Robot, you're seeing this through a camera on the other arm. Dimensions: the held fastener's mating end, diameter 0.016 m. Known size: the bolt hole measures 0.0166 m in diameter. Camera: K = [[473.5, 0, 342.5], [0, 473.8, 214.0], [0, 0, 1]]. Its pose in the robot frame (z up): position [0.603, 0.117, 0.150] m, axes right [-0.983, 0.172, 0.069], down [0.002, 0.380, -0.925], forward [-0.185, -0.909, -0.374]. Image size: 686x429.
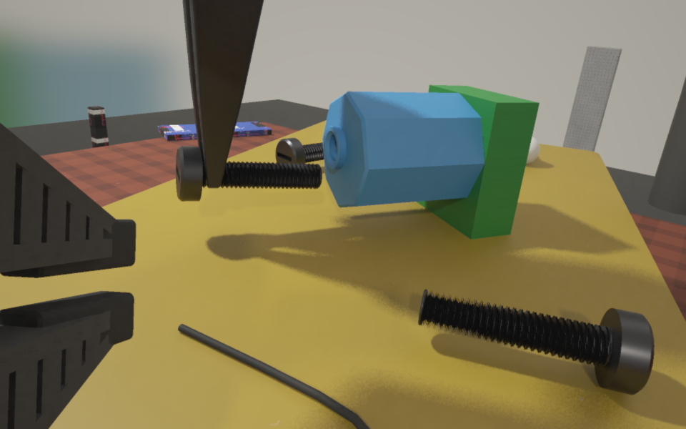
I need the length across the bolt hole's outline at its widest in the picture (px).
27

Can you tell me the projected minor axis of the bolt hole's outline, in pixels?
10

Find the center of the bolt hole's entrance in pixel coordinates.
(330, 147)

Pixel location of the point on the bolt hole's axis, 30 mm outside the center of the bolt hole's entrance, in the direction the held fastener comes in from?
(283, 149)

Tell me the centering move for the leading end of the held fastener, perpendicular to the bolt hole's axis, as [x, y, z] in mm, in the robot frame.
[0.1, -0.3, 17.8]

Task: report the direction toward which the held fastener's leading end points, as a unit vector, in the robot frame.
[-0.97, -0.23, -0.08]

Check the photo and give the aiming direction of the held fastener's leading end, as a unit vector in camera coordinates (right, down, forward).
[0.91, -0.02, 0.42]

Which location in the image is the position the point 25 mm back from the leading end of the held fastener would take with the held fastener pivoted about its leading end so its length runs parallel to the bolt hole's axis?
(278, 178)

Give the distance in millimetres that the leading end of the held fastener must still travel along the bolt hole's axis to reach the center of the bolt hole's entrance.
7.6 mm

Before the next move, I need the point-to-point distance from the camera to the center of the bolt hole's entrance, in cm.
29.3 cm

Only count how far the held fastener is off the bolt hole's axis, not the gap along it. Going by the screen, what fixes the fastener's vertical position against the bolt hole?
Bring it higher

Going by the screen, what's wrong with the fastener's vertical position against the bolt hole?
It's low

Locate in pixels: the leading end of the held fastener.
(317, 176)

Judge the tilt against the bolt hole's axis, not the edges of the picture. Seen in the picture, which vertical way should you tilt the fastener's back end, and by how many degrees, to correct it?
Down, 4°

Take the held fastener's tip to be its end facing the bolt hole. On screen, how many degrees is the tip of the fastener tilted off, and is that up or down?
4°, down

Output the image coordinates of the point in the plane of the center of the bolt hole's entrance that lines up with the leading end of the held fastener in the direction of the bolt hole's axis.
(329, 175)

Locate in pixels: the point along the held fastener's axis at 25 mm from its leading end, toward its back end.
(279, 175)

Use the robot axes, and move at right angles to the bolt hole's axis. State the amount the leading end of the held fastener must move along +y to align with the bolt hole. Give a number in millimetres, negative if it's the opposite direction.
-0.3

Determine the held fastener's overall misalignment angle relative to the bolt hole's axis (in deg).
5
